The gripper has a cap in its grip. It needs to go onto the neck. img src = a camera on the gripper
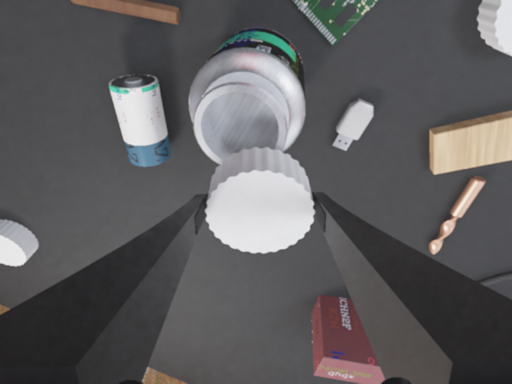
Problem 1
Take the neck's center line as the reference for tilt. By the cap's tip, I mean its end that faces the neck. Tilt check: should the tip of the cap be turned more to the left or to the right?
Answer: right

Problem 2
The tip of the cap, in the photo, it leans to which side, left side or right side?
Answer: left

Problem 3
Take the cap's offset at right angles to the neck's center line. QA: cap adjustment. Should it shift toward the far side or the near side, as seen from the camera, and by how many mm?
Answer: Near side, 30.3 mm

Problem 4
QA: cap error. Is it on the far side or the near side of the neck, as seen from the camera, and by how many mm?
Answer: Far side, 30.3 mm

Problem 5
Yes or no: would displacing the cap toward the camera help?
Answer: Yes

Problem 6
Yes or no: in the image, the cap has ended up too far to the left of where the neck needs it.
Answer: No
